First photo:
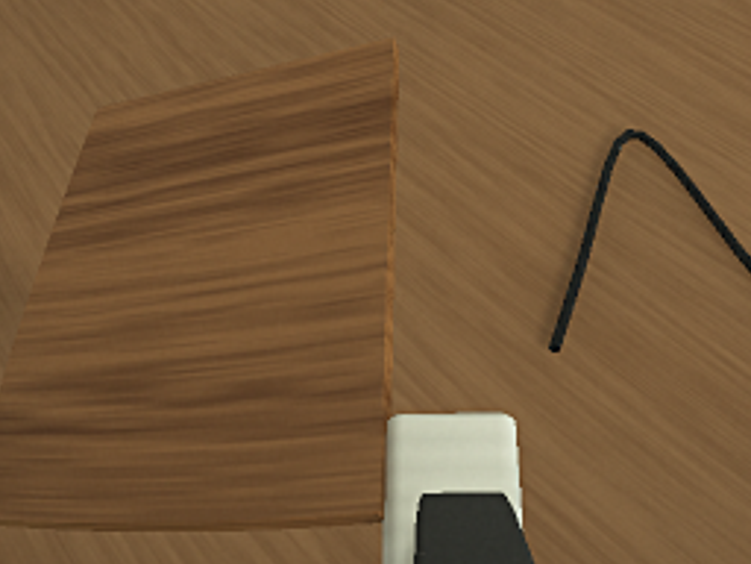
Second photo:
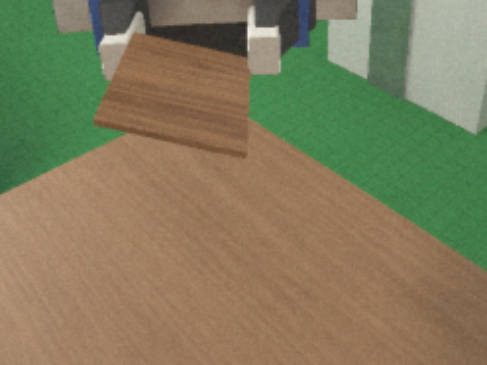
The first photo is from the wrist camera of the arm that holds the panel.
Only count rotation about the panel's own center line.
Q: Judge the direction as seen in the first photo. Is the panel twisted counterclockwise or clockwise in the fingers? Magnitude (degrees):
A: counterclockwise, 17.0 deg
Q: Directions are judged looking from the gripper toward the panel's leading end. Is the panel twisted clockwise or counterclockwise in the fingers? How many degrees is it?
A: counterclockwise, 17.0 deg
